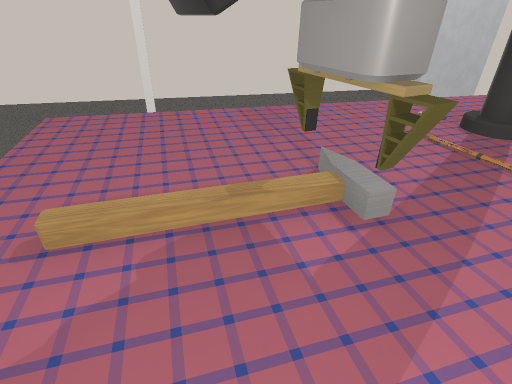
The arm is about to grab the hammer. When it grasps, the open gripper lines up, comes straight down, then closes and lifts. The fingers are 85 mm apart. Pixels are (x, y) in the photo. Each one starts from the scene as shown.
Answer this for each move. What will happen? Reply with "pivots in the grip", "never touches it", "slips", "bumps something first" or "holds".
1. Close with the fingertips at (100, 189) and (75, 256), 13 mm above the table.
pivots in the grip
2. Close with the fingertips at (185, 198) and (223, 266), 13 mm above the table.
bumps something first
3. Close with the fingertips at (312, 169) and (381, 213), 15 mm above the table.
holds
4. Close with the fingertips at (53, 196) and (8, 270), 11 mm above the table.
slips
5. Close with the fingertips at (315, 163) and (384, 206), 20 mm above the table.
slips
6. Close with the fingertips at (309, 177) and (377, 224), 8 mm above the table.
holds
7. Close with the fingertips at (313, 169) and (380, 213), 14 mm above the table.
holds
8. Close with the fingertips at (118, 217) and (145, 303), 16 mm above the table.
bumps something first
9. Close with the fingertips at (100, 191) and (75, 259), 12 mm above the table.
pivots in the grip
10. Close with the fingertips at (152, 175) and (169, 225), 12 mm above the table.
pivots in the grip
